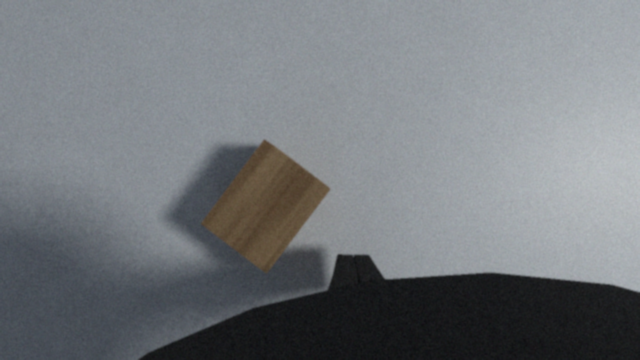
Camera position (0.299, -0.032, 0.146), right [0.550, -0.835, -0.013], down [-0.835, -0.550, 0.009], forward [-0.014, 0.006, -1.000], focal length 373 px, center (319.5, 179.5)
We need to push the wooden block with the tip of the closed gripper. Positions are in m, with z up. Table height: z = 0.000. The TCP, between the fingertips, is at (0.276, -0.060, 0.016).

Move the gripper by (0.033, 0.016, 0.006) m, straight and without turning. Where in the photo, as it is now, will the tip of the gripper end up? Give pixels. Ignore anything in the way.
(369, 172)

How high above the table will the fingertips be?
0.022 m

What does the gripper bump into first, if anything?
Nothing

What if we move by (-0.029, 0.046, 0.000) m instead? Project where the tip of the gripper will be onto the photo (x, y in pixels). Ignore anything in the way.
(196, 273)

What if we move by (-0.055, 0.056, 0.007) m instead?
(123, 326)
